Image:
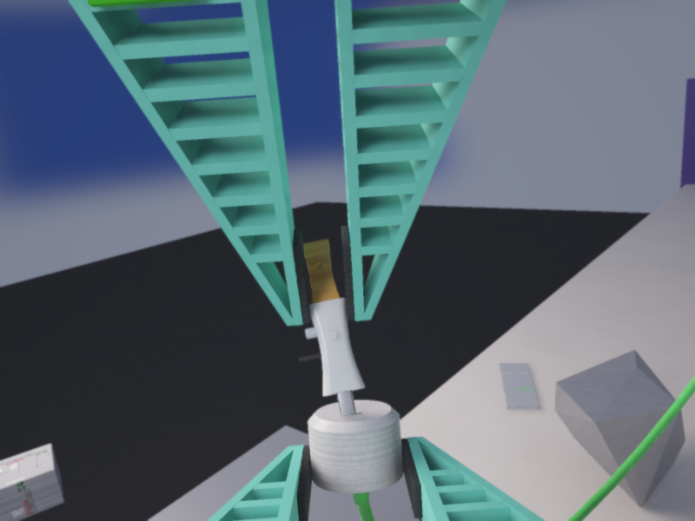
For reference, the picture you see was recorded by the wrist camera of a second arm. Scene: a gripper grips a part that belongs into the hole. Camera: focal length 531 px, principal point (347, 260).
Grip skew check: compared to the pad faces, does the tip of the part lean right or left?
right

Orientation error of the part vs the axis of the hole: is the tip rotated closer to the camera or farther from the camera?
closer

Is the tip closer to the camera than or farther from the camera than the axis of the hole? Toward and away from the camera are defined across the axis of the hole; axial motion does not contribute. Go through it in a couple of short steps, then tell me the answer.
Tip at (348, 415), hole at (355, 413)
Gap along the axis ≈ 0.6 mm
Pushed straight in, it lands at (349, 417)
Its miss has a component of 3.4 px closer to the camera
Scale that way ≈ 1.18 px/mm
Offset = 3.4 / 1.18 = 2.9 mm
So: closer

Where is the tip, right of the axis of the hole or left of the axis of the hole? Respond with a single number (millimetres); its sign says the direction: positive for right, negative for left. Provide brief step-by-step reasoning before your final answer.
Tip at (348, 415), hole at (355, 413)
Gap along the axis ≈ 0.6 mm
Pushed straight in, it lands at (349, 417)
Its miss has a component of 6.8 px left
Scale that way ≈ 4.07 px/mm
Offset = 6.8 / 4.07 = 1.7 mm
So: -1.7
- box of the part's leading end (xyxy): [341, 413, 356, 416]
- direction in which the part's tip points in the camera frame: [0.20, 0.94, -0.28]
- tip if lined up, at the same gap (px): (355, 411)
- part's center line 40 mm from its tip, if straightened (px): (337, 251)
